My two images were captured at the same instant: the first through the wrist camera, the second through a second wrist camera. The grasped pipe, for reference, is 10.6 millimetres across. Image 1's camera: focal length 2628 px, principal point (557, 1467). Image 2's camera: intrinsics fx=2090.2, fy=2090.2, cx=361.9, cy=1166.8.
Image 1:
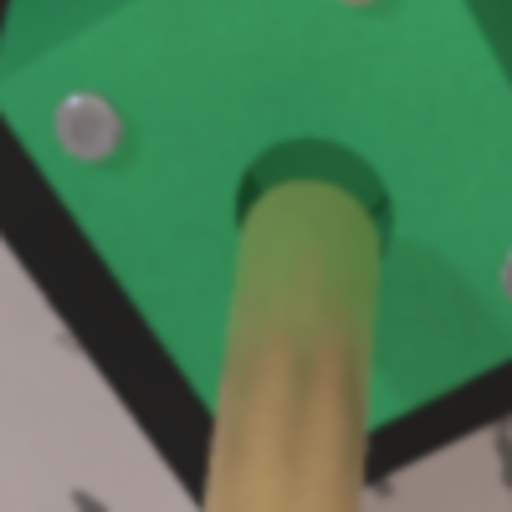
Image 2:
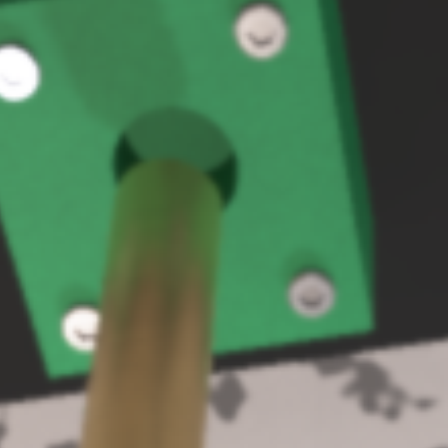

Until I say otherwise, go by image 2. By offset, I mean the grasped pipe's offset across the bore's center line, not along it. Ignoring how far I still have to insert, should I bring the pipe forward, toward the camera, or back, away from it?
I should bring it forward.
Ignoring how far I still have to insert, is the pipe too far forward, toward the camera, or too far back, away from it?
It's too far back.
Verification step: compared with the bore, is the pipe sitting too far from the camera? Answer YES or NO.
YES
